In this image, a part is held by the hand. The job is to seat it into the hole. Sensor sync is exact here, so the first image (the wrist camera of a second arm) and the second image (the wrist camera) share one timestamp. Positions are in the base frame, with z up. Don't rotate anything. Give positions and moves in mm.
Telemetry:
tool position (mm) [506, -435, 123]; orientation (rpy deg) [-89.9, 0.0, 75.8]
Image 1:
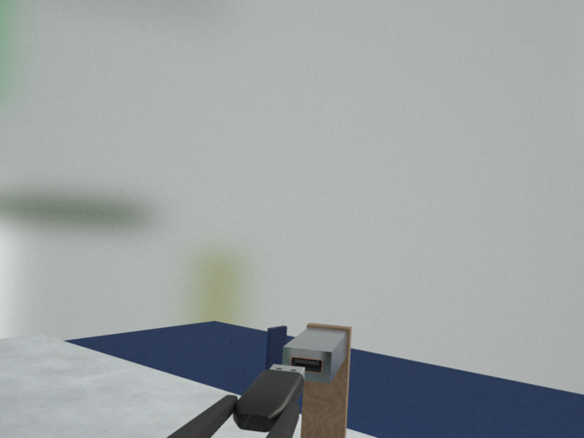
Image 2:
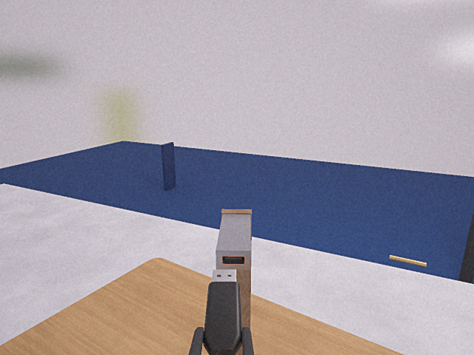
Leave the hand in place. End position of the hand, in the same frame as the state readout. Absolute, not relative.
[506, -435, 123]

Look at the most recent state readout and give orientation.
[-89.9, 0.0, 75.8]
